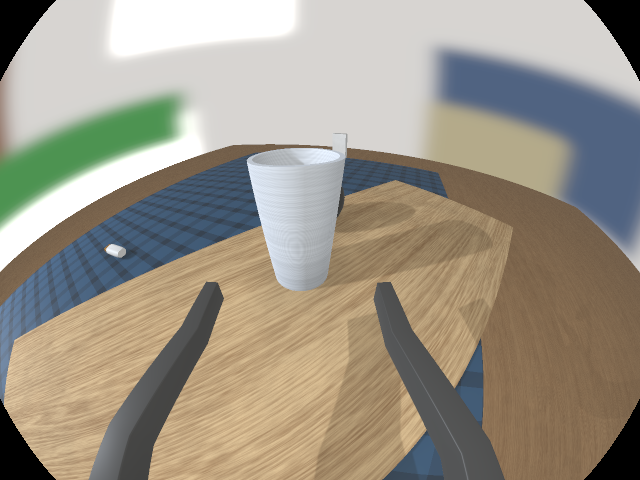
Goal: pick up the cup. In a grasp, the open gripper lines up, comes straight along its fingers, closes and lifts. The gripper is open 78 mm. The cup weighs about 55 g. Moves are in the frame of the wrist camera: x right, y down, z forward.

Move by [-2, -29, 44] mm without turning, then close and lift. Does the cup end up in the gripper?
No
